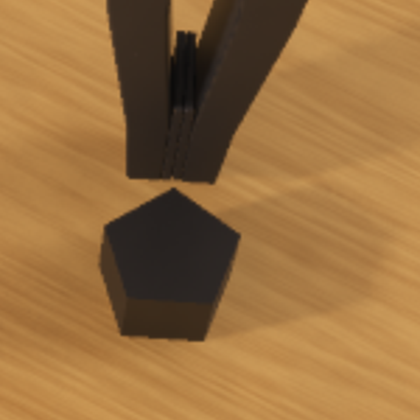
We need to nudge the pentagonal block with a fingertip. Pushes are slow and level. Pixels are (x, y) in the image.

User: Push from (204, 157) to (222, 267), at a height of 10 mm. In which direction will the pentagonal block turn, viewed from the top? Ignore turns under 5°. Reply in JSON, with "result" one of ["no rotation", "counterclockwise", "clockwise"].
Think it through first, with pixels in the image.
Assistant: In the image, it goes mostly down.
The center of mass is at (168, 269).
The push's line passes right of the center of mass.
Pushing down, right of the center of mass, turns it clockwise.
Answer: {"result": "clockwise"}
